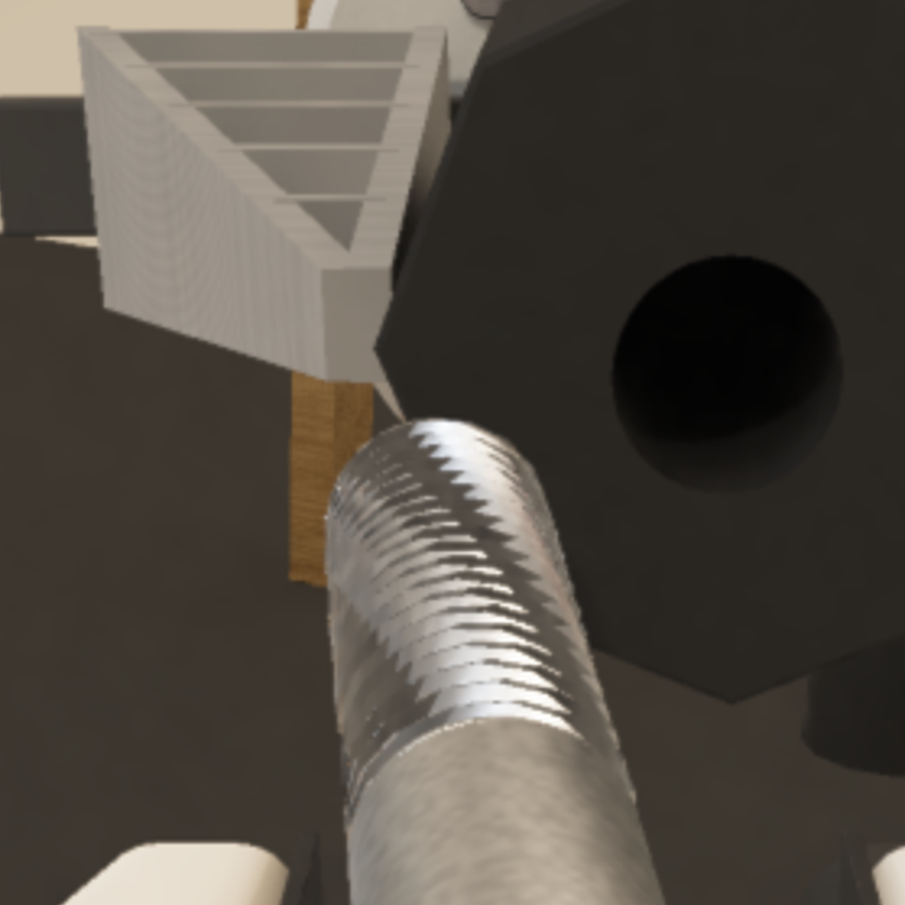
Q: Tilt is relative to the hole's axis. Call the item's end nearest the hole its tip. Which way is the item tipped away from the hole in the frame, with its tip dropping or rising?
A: rising
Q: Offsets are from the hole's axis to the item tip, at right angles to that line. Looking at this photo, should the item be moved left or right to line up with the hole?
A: It should be moved right.
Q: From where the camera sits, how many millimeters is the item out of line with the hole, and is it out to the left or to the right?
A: 15.7 mm, to the left
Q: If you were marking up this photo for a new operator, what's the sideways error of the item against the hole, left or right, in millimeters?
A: Left, 15.7 mm
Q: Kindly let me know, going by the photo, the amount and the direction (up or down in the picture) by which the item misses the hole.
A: Down, 5.8 mm
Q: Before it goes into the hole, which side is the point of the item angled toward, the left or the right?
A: It's angled toward the left.
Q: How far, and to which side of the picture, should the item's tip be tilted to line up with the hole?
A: 7° to the right
